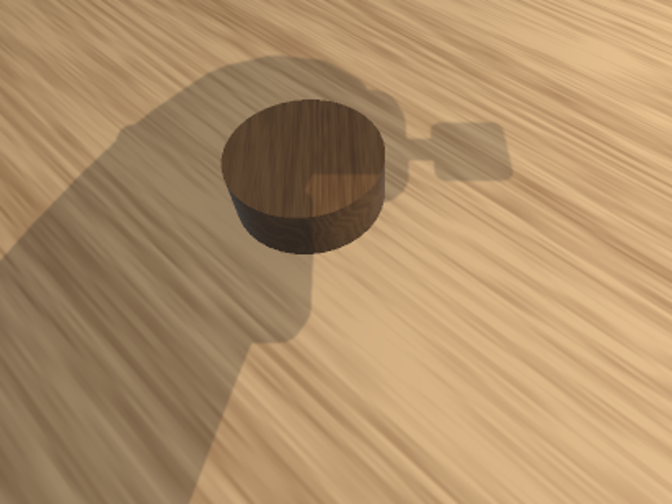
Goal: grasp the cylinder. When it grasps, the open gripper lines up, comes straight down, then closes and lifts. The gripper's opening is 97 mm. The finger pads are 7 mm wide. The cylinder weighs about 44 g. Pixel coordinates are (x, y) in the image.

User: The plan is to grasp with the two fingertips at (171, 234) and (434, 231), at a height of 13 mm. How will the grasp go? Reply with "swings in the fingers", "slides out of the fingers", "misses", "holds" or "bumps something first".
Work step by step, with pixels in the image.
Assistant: Way in: clear.
The fingers overlap it by 11 mm from their tips.
They meet a corner or a slope.
That's too steep for friction to hold.
Answer: slides out of the fingers
